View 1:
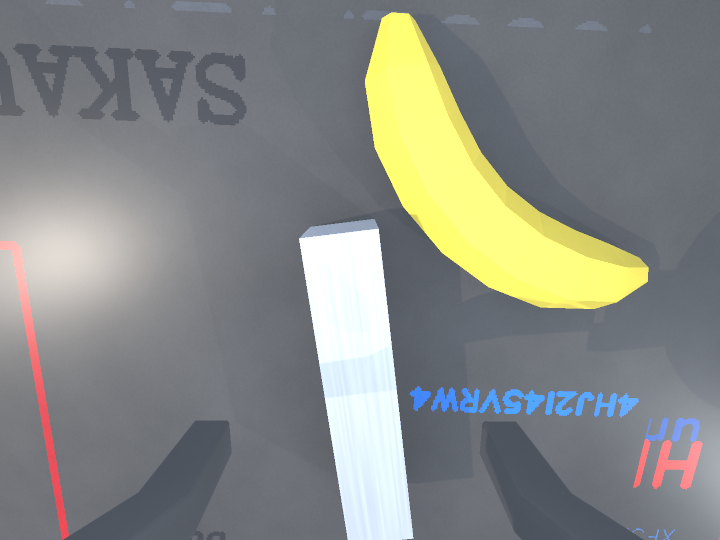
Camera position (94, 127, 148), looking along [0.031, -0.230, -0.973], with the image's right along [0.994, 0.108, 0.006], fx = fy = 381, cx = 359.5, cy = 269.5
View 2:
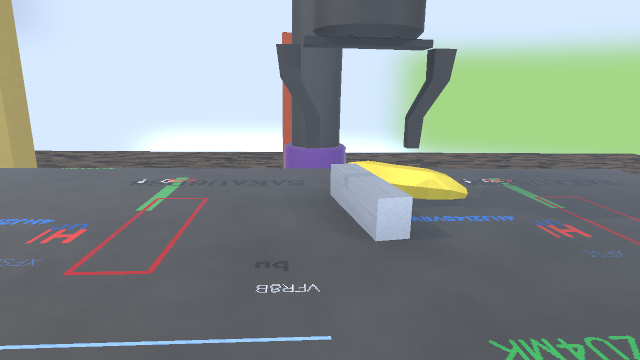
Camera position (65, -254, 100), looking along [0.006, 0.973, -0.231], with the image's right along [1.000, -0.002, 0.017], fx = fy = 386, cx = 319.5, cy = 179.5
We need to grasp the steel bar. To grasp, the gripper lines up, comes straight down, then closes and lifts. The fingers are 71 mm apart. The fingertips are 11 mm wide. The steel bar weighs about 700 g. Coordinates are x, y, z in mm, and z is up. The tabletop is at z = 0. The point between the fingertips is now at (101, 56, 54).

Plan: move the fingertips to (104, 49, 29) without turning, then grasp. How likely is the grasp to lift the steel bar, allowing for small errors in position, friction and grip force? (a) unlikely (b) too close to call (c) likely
b

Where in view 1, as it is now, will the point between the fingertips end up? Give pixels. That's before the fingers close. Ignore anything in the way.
(361, 408)

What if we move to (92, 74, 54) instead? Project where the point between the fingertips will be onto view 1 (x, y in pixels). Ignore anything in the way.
(330, 377)

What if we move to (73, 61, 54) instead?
(257, 412)
